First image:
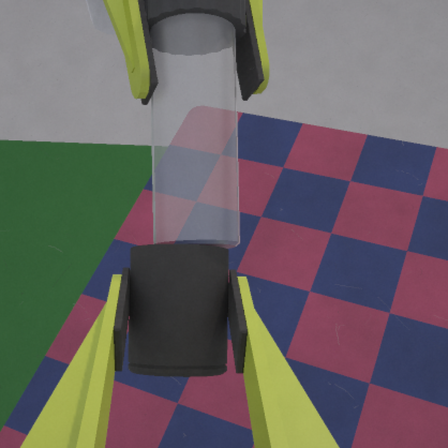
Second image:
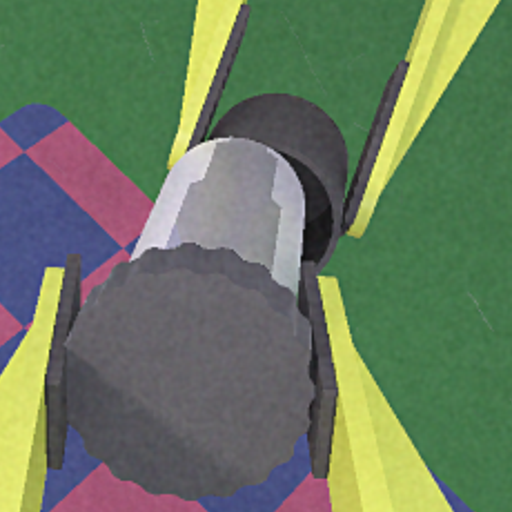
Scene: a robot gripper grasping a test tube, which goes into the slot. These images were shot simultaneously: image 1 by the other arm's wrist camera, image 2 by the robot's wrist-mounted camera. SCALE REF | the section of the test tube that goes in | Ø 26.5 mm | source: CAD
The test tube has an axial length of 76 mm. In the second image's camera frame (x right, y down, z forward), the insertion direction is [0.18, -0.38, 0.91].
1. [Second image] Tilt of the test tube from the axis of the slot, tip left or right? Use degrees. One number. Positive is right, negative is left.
-2
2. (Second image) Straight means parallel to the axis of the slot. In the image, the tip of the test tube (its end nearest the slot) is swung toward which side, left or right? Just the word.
left
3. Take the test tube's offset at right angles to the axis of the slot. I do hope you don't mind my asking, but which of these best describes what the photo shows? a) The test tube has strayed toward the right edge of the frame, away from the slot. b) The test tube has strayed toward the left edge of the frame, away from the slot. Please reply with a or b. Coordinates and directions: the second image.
b
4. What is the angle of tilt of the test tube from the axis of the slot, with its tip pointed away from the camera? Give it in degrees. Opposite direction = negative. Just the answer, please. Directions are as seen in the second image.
1
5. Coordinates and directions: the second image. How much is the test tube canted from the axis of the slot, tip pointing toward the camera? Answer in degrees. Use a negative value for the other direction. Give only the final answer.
-1
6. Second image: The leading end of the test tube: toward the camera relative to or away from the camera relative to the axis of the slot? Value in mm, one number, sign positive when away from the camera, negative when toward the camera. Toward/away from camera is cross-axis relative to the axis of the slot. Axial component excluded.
-1
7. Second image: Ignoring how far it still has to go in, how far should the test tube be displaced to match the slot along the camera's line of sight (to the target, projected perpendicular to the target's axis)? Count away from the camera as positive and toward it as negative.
+1 mm
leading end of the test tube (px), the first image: [196, 247]
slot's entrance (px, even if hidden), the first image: [179, 249]
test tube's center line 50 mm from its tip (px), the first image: [193, 86]
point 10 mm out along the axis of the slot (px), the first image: [180, 217]
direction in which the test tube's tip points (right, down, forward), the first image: [0.02, 1.00, -0.02]
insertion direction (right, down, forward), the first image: [-0.02, 1.00, -0.04]
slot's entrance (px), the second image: [257, 220]
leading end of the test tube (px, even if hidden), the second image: [232, 206]
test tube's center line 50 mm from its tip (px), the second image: [205, 311]
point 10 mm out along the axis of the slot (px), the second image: [251, 238]
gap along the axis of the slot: 1 mm
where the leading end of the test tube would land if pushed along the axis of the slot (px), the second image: [233, 204]
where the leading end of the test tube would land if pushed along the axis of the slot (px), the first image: [196, 249]
